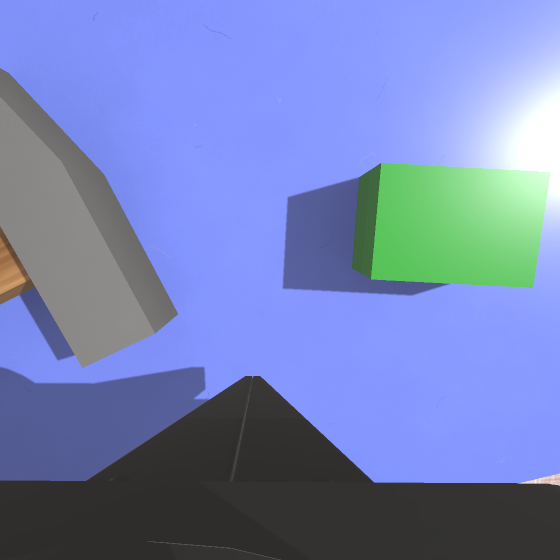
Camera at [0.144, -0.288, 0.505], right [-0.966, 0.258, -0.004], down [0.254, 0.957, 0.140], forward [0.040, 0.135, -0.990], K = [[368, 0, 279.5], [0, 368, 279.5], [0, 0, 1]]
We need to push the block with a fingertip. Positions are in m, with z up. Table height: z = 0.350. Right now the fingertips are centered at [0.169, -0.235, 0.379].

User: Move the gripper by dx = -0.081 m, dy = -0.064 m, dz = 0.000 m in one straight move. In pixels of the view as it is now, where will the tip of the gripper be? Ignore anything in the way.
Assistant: [436, 152]

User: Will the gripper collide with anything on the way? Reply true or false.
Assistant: true
